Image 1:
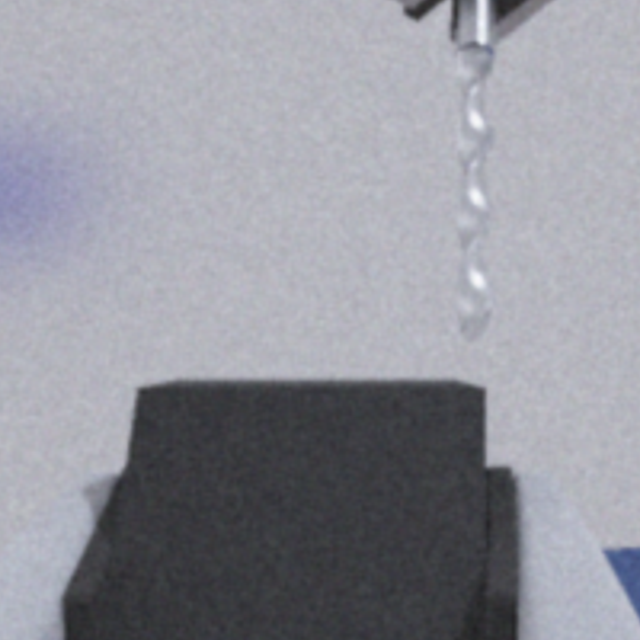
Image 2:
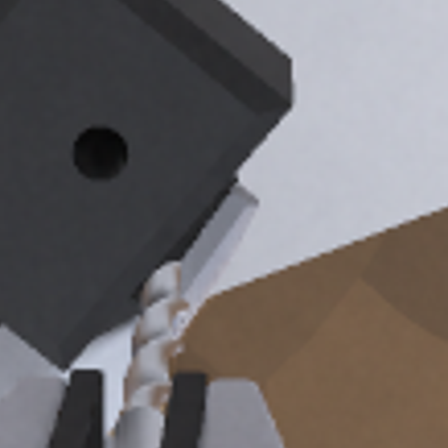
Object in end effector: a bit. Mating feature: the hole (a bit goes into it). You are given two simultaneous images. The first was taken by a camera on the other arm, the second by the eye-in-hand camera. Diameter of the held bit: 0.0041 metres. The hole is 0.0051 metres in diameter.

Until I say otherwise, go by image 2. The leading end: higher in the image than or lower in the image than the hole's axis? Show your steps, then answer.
Leading end at (167, 283), hole at (100, 153)
Gap along the axis ≈ 16.2 mm
Pushed straight in, it lands at (176, 232)
Its miss has a component of 79.3 px down in the image
Scale that way ≈ 10.72 px/mm
Offset = 79.3 / 10.72 = 7.4 mm
Final answer: Lower
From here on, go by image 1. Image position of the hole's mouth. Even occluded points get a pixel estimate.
(361, 486)
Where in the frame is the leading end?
(474, 330)
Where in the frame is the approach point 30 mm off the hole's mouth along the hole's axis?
(374, 225)
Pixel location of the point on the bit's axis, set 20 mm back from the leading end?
(475, 170)
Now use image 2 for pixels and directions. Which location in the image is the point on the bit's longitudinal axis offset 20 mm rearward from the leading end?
(155, 358)
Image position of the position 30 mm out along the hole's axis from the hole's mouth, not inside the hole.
(71, 242)
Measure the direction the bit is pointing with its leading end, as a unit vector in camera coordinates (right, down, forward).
[-0.03, -0.17, 0.98]
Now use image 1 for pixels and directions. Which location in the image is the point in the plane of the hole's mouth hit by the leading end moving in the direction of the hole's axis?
(474, 479)
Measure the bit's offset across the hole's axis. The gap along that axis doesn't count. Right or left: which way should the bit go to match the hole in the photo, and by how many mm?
Left, 9.9 mm
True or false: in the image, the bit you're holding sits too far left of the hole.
False
